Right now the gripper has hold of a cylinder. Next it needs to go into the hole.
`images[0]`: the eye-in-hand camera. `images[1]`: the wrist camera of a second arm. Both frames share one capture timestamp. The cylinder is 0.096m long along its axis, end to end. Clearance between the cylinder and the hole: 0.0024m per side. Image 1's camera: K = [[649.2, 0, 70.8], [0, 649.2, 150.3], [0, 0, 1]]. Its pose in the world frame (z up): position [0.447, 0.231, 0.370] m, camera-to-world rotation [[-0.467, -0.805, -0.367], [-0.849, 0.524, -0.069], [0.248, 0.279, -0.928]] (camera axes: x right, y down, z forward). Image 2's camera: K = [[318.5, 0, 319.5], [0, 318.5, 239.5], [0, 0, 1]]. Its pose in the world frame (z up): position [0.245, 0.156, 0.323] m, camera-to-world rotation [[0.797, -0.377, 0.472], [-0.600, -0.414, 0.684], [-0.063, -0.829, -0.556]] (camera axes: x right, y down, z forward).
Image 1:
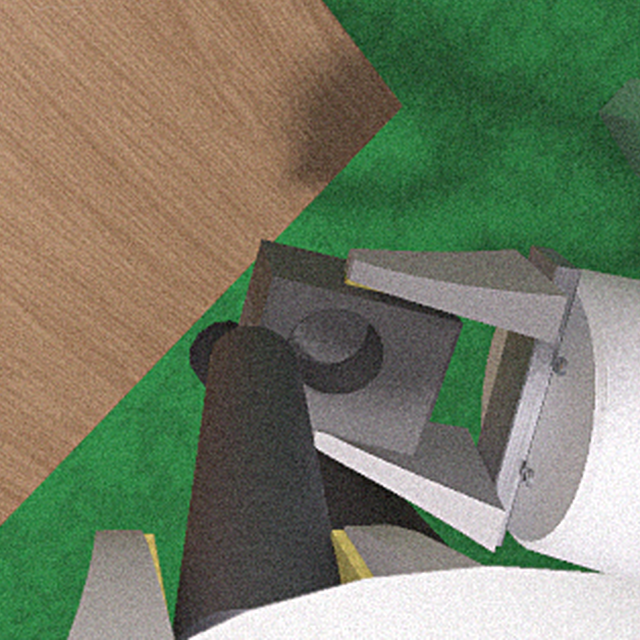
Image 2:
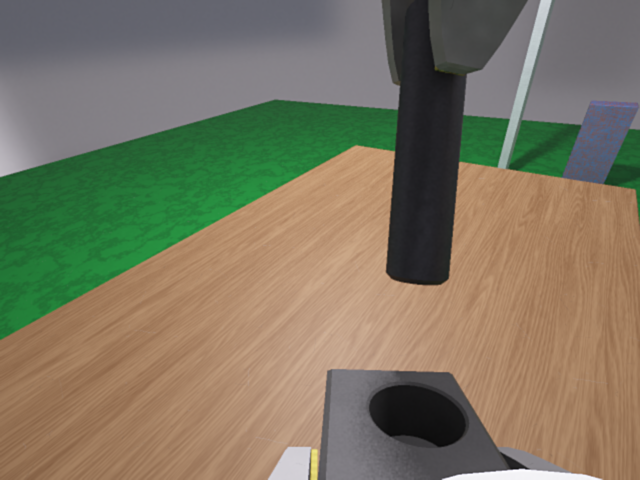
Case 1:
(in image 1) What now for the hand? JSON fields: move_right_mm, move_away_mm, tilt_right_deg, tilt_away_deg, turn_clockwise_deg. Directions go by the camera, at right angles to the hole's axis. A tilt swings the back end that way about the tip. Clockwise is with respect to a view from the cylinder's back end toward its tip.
{"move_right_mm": 21.5, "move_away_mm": 18.5, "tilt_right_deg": 3, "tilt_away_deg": 6, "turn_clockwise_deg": 0}
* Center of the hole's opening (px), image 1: (335, 354)
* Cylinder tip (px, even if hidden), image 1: (254, 365)
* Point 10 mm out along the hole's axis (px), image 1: (343, 371)
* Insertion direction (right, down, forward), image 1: [0.19, -0.18, 0.97]
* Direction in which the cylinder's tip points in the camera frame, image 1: [0.26, -0.09, 0.96]
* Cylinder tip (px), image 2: (415, 280)
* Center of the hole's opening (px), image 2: (415, 409)
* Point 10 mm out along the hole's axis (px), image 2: (416, 377)
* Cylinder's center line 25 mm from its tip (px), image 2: (421, 211)
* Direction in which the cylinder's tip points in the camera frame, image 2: [-0.06, 1.00, 0.06]
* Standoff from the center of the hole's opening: 31.1 mm
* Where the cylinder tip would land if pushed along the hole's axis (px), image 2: (413, 360)
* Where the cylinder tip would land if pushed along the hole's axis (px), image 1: (245, 313)
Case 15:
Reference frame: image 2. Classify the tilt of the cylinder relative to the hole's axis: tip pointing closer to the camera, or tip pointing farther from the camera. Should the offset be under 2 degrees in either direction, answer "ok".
Closer
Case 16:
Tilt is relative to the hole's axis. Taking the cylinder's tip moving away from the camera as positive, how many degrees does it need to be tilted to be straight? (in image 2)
6°
